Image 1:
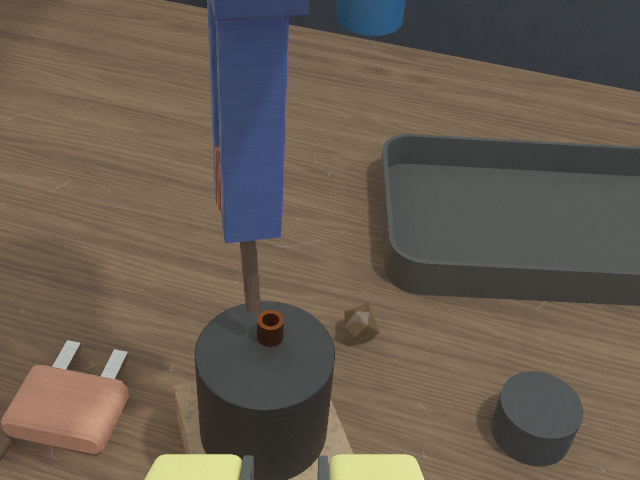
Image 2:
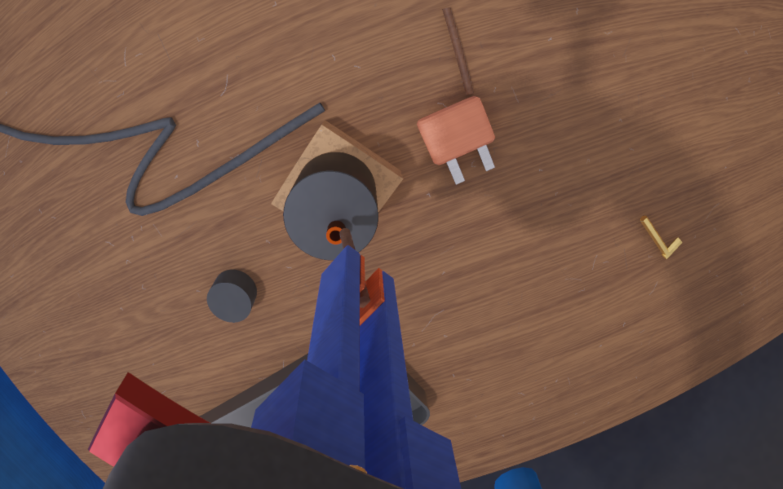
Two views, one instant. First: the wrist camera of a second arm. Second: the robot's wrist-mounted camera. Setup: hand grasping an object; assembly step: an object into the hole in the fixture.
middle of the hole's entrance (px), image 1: (270, 319)
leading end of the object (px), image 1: (253, 309)
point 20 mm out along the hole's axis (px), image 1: (271, 279)
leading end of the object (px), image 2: (344, 233)
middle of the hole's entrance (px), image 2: (335, 235)
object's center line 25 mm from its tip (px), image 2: (351, 259)
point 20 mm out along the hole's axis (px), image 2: (333, 253)
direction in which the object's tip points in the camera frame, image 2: [-0.21, -0.48, 0.85]
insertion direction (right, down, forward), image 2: [-0.05, -0.41, 0.91]
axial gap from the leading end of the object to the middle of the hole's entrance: 5 mm
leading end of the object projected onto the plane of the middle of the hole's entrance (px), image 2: (345, 229)
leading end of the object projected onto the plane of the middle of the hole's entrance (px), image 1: (253, 318)

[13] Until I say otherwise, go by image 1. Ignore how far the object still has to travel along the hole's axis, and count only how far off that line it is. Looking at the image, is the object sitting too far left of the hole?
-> Yes

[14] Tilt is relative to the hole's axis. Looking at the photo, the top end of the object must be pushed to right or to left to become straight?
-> right

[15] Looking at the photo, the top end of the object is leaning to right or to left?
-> left

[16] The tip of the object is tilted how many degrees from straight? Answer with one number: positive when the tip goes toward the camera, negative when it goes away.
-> +9°

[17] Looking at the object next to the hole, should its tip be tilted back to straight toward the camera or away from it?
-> Its tip should be tilted back away from the camera.

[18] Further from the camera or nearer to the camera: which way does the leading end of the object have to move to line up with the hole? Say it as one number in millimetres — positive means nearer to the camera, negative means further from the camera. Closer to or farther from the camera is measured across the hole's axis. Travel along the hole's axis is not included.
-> 1

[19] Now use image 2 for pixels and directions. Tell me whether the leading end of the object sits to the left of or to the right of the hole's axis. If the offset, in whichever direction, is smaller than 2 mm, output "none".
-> right

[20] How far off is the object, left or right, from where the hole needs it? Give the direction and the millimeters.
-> 4 mm right
